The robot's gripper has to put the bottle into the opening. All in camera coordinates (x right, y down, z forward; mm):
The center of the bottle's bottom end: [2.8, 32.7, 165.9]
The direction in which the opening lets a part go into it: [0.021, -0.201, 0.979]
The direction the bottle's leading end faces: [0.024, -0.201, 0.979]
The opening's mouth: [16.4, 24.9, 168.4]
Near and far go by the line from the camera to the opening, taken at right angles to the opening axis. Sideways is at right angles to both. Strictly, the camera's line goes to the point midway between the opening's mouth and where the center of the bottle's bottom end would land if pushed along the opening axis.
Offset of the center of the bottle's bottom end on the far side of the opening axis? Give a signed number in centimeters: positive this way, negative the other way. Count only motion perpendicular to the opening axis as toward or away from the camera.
0.6

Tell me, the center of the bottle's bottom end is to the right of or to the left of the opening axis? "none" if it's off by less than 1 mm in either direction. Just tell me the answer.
Left

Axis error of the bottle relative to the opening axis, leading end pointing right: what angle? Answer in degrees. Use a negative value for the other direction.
0
